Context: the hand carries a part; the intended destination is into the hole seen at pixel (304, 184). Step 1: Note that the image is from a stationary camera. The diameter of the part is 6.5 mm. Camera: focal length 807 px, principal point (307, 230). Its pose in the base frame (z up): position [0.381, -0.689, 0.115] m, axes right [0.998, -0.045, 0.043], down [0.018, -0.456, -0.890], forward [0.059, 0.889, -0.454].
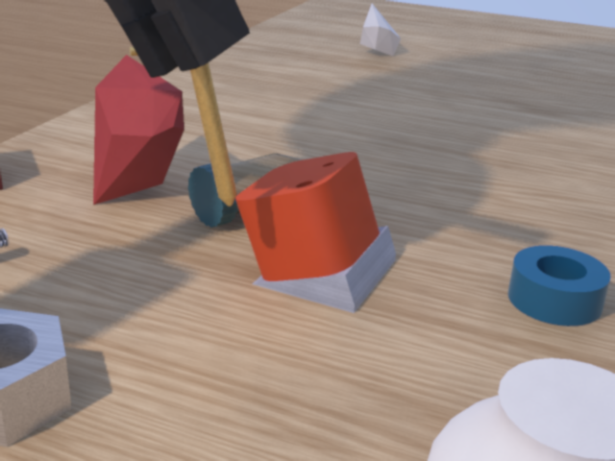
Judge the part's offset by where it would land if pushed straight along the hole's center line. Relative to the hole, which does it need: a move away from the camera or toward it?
away
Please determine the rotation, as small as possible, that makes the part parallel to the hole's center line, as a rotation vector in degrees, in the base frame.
[-9, -8, -2]
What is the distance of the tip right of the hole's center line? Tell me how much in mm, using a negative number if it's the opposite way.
-28.0
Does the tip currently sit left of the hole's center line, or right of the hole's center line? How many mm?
Left, 28.0 mm
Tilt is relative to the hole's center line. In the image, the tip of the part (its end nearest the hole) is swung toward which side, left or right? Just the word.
left
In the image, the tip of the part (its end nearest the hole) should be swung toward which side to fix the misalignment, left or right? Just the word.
right
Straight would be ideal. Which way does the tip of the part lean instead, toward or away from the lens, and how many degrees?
Away from the lens, 10°
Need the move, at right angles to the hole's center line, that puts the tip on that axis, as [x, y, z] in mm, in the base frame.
[25.5, 16.6, 5.8]
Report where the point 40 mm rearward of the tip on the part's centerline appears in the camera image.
(206, 97)
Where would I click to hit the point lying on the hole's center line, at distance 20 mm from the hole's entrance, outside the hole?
(288, 133)
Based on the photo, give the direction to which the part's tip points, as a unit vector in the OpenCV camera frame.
[0.15, 0.88, 0.45]
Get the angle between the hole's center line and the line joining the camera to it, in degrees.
76°
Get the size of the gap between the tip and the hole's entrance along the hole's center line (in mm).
4.5 mm
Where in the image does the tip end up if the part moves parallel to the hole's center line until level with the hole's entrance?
(233, 216)
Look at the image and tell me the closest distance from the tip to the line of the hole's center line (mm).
31.0 mm
